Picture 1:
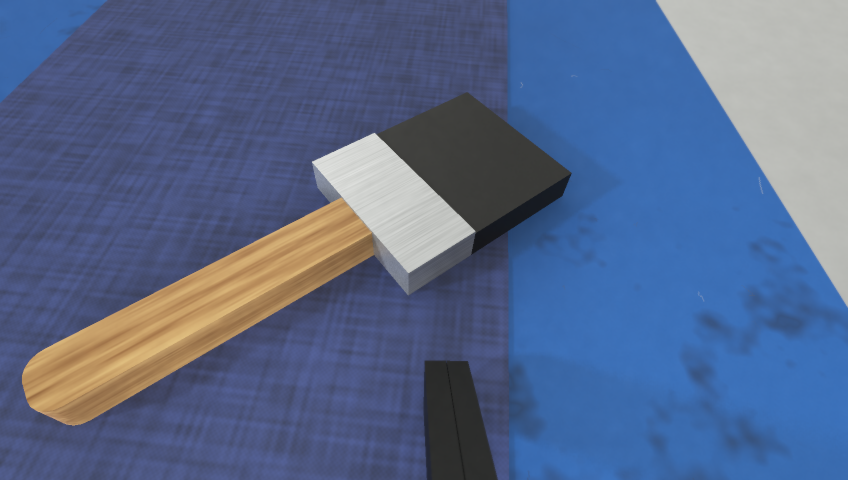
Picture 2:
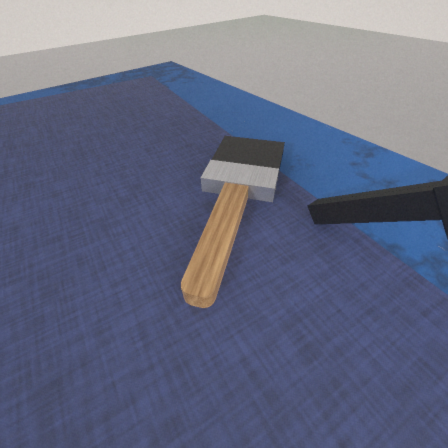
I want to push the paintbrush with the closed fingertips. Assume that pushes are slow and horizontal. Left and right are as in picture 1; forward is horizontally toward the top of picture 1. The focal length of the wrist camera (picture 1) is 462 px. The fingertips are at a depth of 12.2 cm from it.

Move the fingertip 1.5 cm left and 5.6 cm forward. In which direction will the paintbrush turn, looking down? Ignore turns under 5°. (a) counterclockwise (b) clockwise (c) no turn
a
